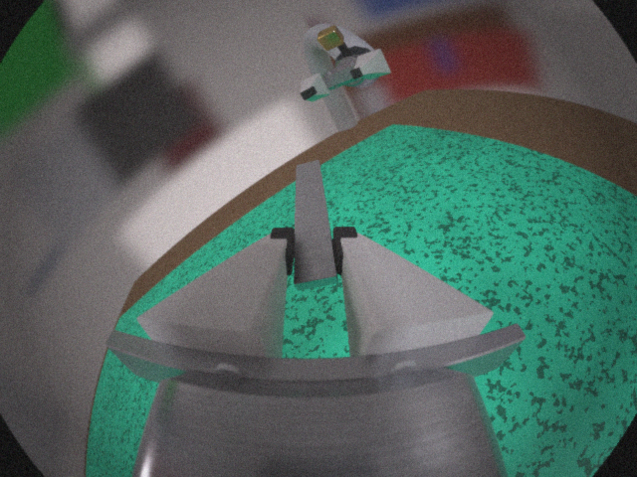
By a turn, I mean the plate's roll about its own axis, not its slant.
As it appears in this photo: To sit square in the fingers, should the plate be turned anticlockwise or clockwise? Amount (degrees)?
14° clockwise
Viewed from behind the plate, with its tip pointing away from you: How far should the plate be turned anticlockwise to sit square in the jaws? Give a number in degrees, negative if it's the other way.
-14
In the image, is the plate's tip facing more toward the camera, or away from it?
Away
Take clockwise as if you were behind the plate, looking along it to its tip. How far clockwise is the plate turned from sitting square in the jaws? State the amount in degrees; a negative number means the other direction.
-14
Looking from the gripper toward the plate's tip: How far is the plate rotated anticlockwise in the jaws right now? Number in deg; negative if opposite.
14
